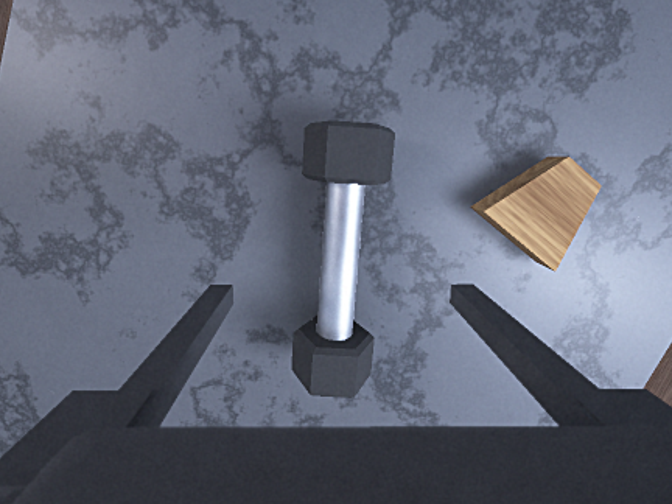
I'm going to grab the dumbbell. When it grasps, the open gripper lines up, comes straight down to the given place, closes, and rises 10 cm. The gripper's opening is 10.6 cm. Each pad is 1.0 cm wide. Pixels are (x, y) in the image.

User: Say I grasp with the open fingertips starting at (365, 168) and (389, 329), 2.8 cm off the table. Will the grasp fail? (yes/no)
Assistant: yes
